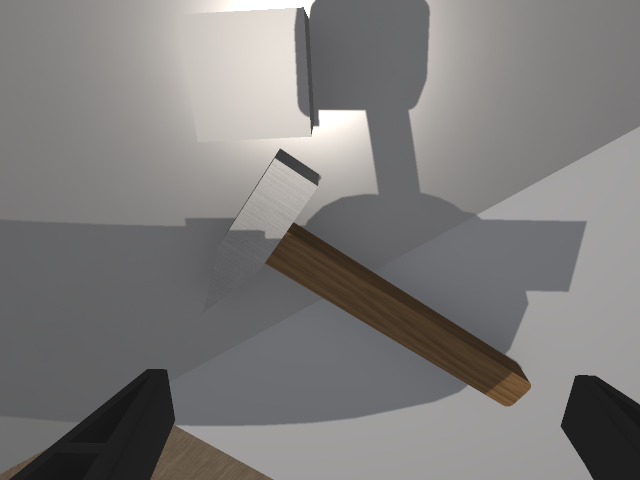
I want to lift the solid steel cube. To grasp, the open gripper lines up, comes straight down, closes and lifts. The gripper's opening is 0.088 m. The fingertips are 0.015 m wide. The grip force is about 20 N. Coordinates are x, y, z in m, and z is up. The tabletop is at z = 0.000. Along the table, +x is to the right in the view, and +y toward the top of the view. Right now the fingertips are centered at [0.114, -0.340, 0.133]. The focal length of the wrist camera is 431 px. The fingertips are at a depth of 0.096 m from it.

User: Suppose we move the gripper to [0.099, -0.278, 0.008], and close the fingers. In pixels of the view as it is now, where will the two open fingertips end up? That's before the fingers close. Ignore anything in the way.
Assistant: [212, 77] and [415, 79]

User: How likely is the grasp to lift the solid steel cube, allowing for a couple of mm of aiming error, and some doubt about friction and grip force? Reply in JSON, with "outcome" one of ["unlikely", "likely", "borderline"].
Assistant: {"outcome": "borderline"}
